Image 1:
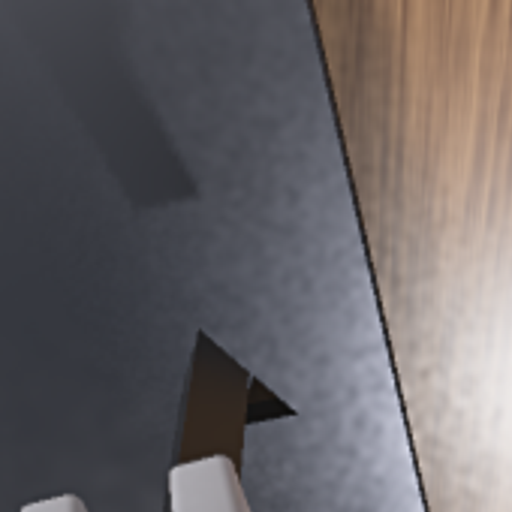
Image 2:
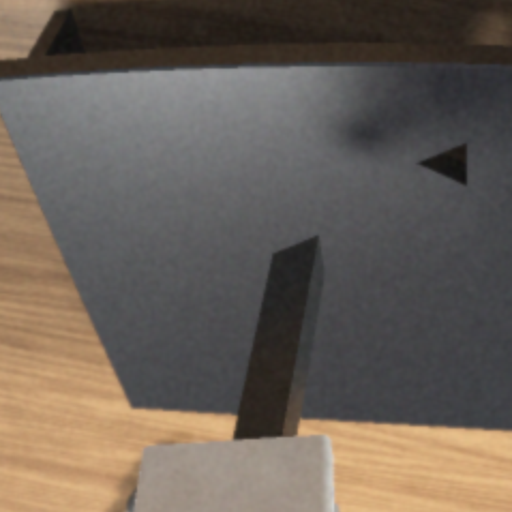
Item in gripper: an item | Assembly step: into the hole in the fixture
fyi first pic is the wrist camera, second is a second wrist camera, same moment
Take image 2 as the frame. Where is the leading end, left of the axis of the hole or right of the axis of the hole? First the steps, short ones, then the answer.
Leading end at (305, 254), hole at (449, 164)
Gap along the axis ≈ 17.6 mm
Pushed straight in, it lands at (323, 164)
Its miss has a component of 125.7 px left
Scale that way ≈ 7.12 px/mm
Offset = 125.7 / 7.12 = 17.7 mm
Answer: Left
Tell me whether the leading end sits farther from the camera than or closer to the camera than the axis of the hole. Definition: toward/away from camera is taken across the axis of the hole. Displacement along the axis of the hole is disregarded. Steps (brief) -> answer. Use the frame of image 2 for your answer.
Image 2: leading end at (305, 254), hole at (449, 164)
Image 1: leading end at (210, 362), hole at (263, 405)
Let g be the gap along the axis, d the offset away from image 2's camera, and s the offset to the right in image 2
s ≈ -17.7 mm
In image 2 it looks 12.9 mm out along the axis: 0.66 g + 0.74 d + 0.07 s = 12.9
In image 1 it looks -5.9 mm across the axis (right is positive): -0.99 d + 0.15 s = -5.9
Solving: g = 17.7 mm, d = 3.3 mm
Answer: Farther
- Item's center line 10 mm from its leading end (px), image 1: (203, 415)
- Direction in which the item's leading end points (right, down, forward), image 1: [0.06, -0.63, 0.77]
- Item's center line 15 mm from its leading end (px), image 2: (287, 346)
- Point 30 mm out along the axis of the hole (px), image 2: (438, 332)
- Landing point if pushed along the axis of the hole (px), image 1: (219, 283)
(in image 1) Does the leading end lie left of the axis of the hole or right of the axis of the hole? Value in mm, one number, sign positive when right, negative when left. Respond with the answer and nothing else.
-6.5
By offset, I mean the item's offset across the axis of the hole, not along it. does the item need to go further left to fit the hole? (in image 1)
no
